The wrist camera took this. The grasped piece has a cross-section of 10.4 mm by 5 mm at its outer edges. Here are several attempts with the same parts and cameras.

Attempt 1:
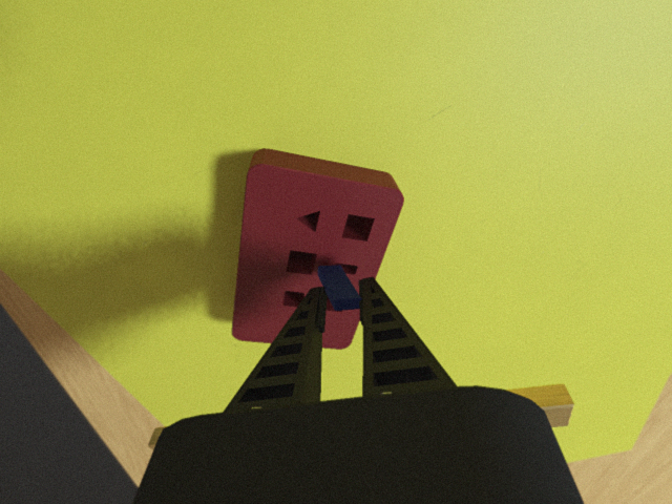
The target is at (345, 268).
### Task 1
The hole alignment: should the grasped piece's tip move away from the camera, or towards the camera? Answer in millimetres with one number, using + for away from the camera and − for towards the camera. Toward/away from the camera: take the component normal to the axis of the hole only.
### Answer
+2
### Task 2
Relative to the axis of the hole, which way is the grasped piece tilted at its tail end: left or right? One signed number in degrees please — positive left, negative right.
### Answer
-11.8
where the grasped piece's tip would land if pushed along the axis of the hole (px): (328, 267)

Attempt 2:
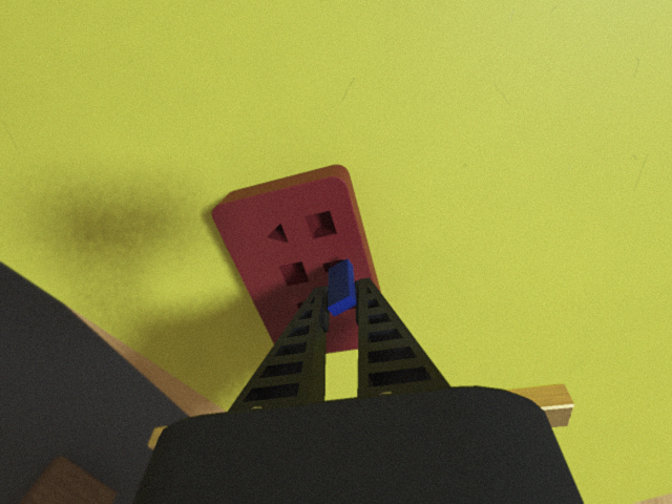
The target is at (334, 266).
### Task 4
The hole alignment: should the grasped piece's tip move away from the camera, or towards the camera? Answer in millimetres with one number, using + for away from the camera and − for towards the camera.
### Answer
+4
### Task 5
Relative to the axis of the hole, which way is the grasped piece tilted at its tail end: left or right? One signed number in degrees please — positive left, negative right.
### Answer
-5.0
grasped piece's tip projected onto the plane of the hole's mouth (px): (341, 259)

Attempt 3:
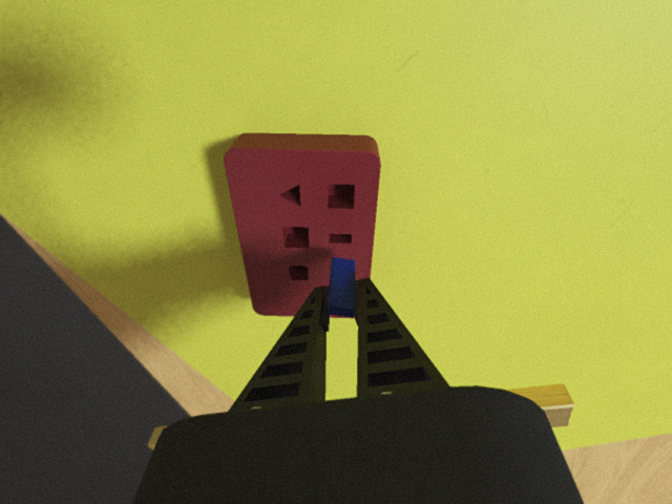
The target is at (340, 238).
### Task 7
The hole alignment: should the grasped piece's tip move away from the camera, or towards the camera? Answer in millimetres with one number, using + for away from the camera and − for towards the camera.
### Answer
-4
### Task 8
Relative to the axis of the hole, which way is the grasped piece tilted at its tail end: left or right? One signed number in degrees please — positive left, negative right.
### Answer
+0.1
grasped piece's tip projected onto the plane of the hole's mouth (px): (343, 246)

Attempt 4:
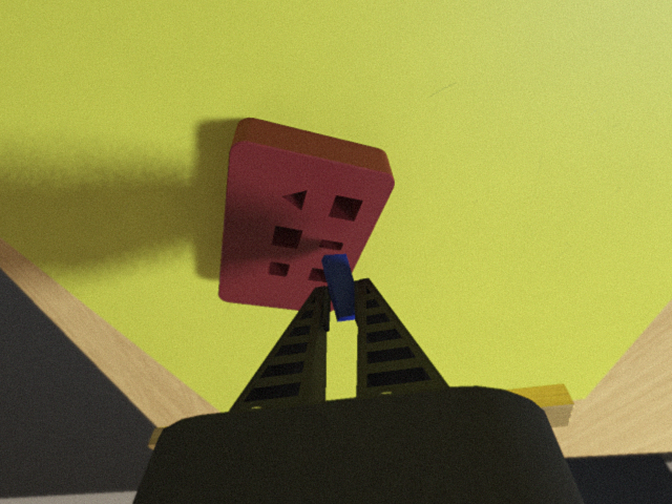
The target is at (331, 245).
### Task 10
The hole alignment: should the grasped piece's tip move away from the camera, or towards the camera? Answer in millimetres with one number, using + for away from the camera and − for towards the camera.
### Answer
+2
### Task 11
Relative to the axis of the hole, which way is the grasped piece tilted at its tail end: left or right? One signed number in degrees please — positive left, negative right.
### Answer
-10.3
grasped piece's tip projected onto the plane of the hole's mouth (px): (332, 241)

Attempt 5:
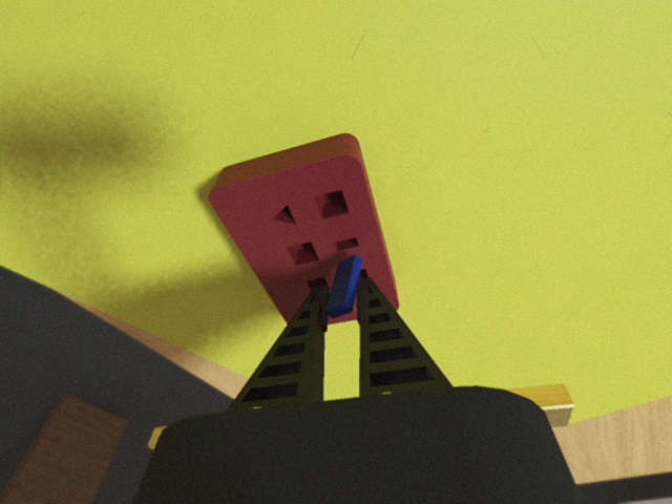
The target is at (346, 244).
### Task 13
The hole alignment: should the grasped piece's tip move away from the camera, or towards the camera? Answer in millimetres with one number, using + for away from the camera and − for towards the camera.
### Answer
-5
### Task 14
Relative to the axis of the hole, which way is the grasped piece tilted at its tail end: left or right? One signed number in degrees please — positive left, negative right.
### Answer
+10.5
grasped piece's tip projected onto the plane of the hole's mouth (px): (349, 252)

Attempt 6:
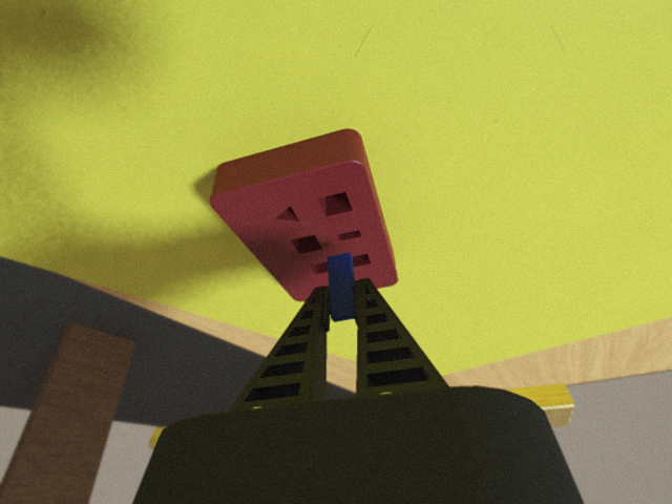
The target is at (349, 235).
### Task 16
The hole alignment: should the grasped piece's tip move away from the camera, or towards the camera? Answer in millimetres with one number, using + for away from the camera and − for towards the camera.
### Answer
0
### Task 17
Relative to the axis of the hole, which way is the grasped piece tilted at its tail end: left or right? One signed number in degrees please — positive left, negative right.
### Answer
-1.2
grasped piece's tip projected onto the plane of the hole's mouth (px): (338, 236)

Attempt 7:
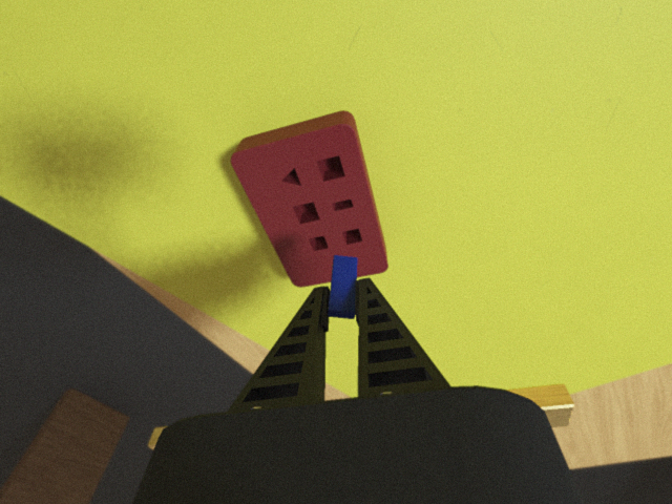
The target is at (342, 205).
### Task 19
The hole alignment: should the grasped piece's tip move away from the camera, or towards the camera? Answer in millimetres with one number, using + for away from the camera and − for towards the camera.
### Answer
0
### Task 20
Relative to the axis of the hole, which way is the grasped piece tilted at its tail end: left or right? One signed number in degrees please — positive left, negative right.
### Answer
+2.1
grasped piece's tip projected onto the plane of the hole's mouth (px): (346, 206)

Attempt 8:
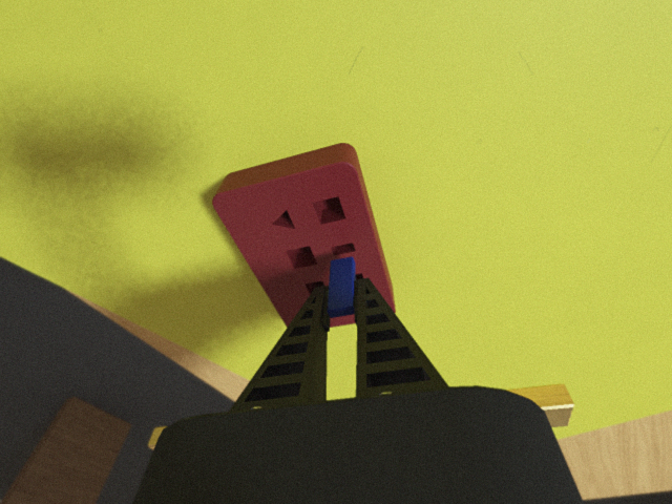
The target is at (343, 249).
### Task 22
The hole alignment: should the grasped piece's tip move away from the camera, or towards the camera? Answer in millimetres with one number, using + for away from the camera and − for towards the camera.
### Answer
0
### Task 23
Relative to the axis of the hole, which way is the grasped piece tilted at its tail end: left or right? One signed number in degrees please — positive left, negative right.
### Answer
0.0
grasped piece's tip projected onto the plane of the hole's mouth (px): (343, 249)
